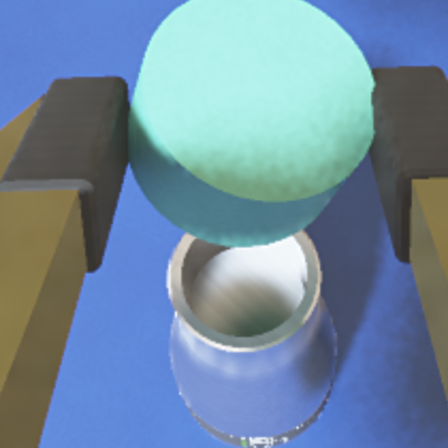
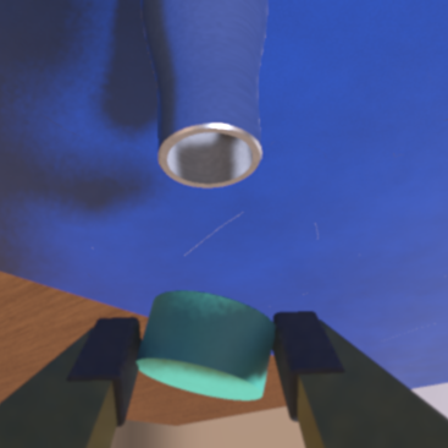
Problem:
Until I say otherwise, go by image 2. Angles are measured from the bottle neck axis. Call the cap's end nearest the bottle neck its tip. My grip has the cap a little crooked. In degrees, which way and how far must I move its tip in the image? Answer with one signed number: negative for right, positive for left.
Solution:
15°

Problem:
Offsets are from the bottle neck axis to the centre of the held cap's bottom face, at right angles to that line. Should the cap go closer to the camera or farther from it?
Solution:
Closer

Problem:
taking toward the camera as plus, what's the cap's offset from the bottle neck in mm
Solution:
-5 mm
